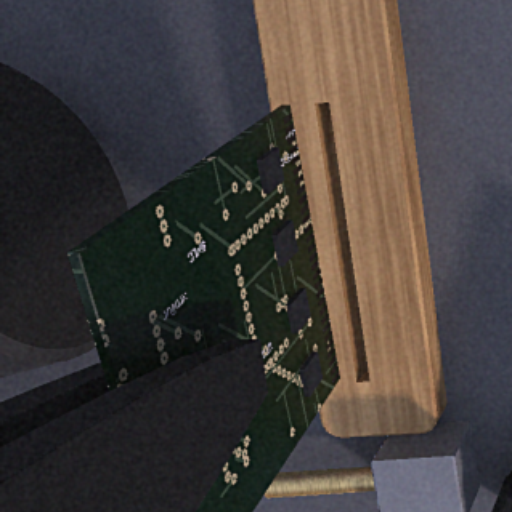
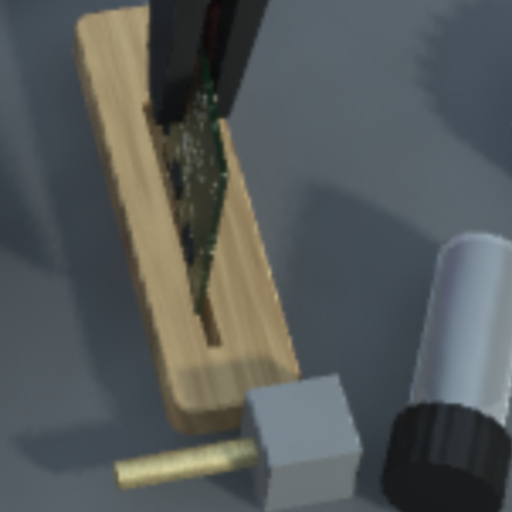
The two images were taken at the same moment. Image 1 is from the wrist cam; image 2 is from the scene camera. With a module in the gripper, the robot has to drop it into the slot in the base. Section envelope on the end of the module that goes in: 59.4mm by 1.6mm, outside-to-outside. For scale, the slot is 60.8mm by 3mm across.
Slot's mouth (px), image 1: (343, 247)
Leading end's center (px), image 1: (313, 250)
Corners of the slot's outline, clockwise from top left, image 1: (314, 103), (329, 102), (370, 381), (356, 382)
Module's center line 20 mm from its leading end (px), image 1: (270, 297)
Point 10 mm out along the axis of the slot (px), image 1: (326, 260)
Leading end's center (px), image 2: (173, 177)
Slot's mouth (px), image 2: (180, 220)
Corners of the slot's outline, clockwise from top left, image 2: (140, 101), (154, 99), (222, 346), (208, 348)
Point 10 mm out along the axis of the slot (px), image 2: (183, 191)
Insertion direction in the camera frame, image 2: [-0.01, 0.65, 0.76]
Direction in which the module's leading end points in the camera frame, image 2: [0.00, 0.50, 0.86]
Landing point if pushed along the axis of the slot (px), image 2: (169, 210)
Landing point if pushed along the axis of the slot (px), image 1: (334, 235)
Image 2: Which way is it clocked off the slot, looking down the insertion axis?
Clockwise
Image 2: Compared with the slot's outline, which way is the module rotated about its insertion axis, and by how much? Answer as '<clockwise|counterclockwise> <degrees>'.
clockwise 2.9
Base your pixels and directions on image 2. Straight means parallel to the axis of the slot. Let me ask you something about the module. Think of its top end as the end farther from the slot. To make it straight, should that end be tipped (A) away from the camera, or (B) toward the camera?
A
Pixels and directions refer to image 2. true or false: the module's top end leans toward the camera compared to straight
true
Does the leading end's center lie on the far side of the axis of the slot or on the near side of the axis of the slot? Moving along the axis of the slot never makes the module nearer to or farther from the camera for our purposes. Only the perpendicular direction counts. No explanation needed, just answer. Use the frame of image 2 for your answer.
Far side
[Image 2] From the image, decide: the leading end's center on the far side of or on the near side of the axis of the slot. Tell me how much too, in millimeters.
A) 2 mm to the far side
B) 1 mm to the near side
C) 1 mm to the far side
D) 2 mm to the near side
A
